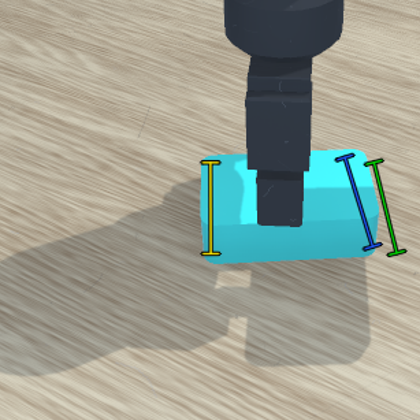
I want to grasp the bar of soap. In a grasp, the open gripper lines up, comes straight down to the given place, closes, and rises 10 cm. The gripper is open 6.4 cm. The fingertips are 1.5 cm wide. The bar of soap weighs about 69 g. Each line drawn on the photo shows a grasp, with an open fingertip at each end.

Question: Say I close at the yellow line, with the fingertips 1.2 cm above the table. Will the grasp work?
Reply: Yes.
